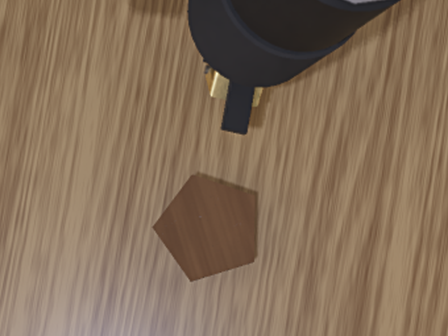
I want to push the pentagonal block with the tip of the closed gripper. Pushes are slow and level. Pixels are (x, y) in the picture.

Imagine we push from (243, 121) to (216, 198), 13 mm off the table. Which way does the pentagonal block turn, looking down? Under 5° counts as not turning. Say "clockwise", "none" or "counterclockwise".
none

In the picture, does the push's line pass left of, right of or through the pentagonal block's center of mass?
Through it

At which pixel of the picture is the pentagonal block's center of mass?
(208, 229)

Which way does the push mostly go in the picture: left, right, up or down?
down
